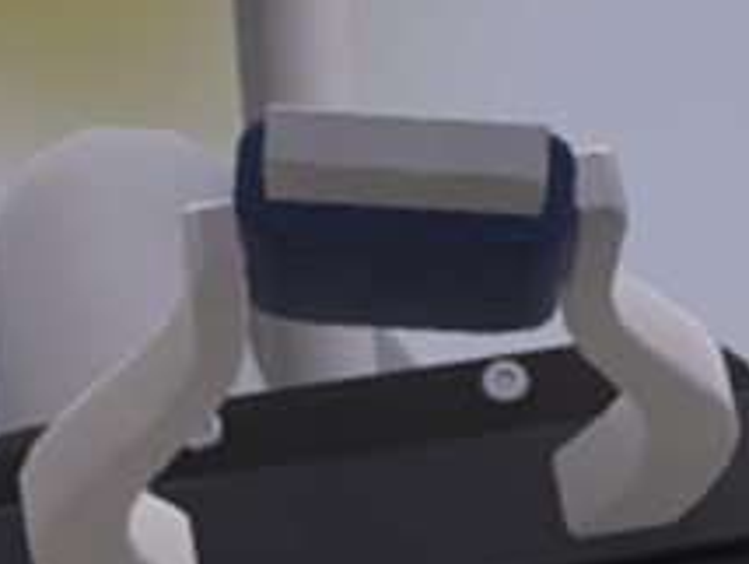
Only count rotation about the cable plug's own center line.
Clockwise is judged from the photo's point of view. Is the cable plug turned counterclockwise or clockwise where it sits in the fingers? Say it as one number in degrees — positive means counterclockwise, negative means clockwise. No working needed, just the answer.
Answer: -13
